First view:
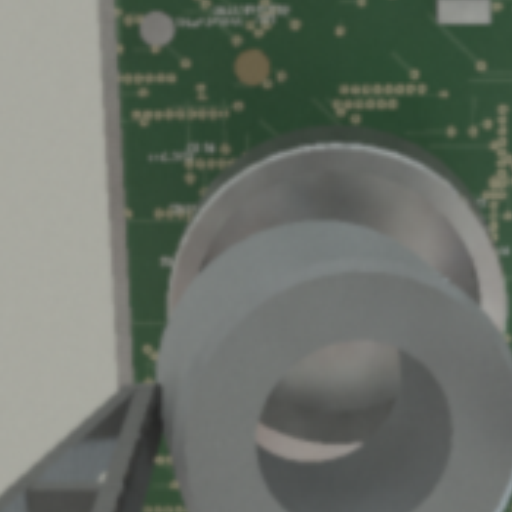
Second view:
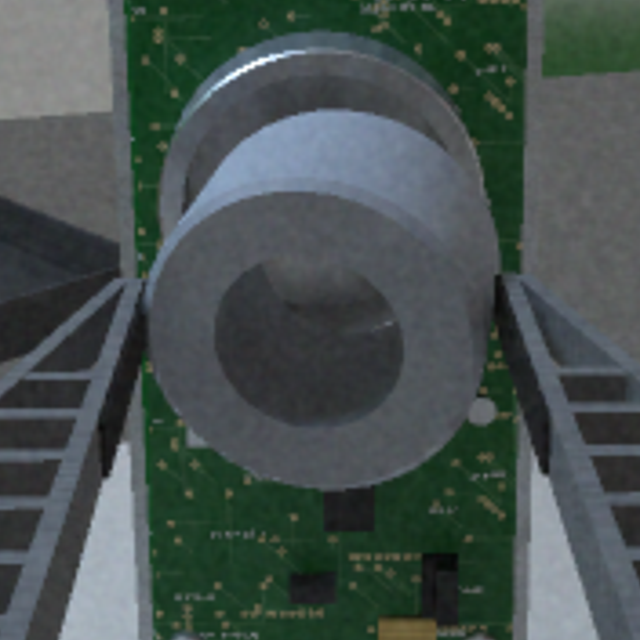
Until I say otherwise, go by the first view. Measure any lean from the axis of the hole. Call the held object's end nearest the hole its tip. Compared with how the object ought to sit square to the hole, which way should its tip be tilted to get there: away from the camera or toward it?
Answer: Toward it
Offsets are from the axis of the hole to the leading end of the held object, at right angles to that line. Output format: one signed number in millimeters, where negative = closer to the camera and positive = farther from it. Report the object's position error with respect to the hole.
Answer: 1.1
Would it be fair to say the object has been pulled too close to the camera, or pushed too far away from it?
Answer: pushed
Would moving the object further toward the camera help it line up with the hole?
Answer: Yes
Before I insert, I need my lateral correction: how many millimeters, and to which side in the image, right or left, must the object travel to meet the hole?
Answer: 2.7 mm, right
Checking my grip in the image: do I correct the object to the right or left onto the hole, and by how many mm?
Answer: Right, 2.7 mm
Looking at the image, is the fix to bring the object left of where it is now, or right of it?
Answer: The fix is to bring it right.
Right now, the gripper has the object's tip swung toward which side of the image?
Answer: Left
